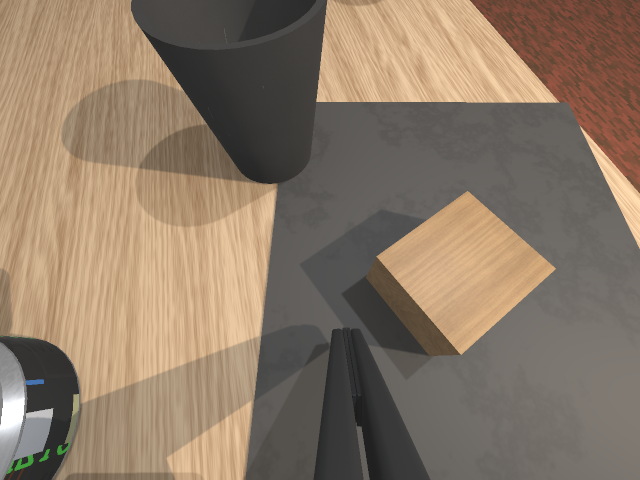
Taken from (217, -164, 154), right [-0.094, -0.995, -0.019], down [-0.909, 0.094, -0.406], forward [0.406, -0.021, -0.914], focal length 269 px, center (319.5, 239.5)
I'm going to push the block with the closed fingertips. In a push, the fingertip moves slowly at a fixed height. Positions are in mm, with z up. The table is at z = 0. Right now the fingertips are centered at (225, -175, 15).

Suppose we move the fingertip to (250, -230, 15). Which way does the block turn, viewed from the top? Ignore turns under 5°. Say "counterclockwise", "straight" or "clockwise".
straight

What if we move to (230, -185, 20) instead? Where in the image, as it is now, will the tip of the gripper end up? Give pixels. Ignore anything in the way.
(366, 324)
